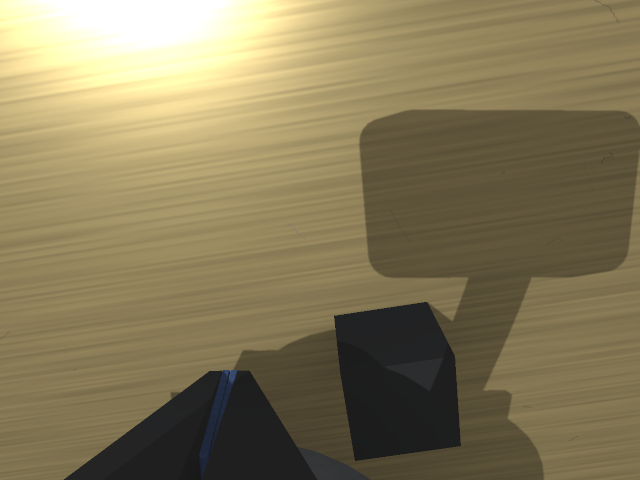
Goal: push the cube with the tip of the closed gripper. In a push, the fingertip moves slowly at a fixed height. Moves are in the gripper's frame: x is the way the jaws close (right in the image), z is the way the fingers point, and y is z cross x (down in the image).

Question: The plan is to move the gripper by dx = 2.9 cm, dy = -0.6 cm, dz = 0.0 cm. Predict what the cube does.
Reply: It slides, and turns clockwise by about 15° (seen from above).

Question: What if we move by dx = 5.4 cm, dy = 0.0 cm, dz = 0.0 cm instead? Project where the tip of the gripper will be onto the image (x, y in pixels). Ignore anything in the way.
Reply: (450, 384)

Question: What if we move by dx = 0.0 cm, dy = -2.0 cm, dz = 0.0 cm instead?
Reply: (226, 313)
